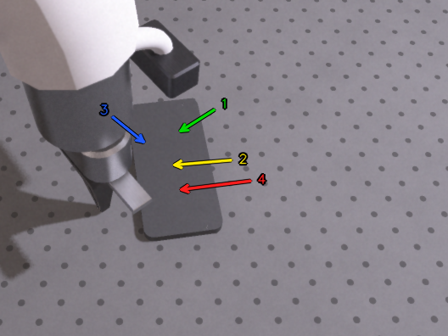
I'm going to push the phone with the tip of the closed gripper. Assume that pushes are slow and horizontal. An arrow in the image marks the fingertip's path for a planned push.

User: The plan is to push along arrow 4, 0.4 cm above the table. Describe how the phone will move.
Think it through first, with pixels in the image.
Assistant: The push goes from (250, 180) to (181, 189).
In the image, it goes mostly left.
The center of mass is at (172, 165).
The push's line passes below the center of mass.
Pushing left, below the center of mass, turns it clockwise.
Answer: It slides, and turns clockwise by about 20° (seen from above).
